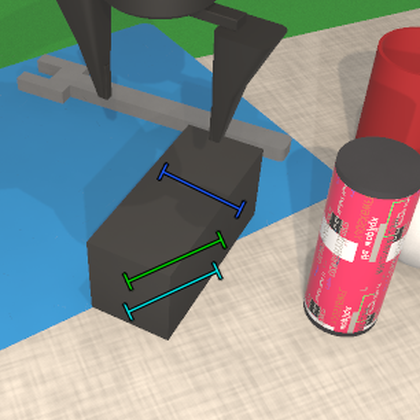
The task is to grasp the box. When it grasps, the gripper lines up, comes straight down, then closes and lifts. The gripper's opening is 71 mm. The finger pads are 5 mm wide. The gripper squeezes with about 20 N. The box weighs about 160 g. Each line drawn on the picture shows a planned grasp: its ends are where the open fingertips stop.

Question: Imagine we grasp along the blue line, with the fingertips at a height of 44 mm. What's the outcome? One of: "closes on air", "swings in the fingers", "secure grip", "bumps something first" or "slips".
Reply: secure grip
